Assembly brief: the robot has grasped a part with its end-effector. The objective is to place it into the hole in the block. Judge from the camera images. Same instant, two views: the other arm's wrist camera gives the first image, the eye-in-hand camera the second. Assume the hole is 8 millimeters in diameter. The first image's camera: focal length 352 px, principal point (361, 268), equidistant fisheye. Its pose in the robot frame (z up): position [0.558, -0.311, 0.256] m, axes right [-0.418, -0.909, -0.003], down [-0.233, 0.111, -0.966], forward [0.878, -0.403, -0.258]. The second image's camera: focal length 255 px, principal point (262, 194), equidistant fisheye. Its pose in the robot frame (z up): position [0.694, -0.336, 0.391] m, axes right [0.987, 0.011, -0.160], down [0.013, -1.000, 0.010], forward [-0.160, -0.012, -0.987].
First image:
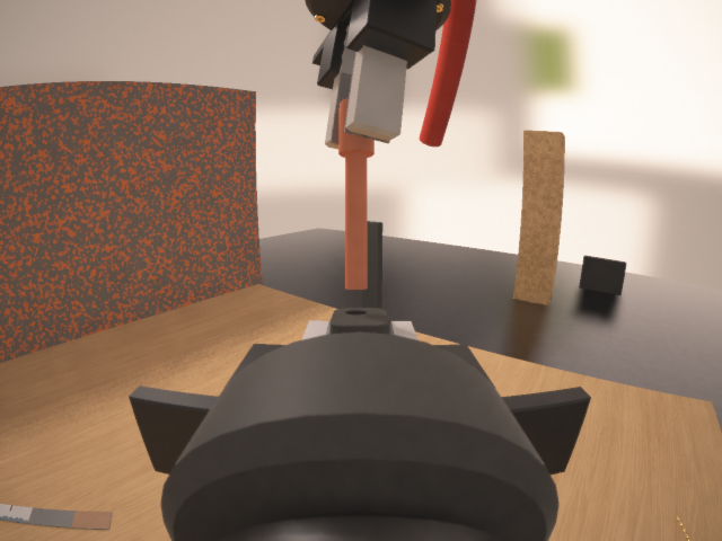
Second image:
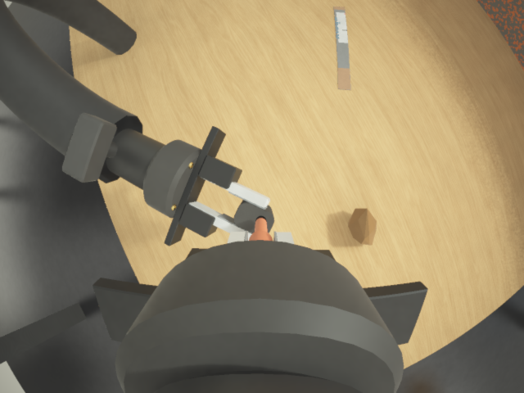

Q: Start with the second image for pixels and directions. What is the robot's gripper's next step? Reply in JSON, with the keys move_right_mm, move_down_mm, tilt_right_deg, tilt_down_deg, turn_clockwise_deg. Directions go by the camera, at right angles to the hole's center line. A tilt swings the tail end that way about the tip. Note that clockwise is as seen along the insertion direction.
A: {"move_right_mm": 0.0, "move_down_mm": 0.0, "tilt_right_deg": 0, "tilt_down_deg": 0, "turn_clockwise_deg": 0}
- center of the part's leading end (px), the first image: (356, 288)
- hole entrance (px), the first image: (356, 312)
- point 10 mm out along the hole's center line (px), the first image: (356, 284)
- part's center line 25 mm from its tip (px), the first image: (356, 216)
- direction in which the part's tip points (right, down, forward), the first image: [0.00, 1.00, 0.08]
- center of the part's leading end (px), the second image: (261, 223)
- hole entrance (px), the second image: (261, 221)
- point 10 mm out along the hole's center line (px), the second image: (260, 223)
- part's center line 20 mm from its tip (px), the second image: (260, 230)
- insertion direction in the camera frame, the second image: [0.00, -0.09, 1.00]
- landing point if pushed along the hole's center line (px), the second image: (261, 221)
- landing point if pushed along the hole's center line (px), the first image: (356, 312)
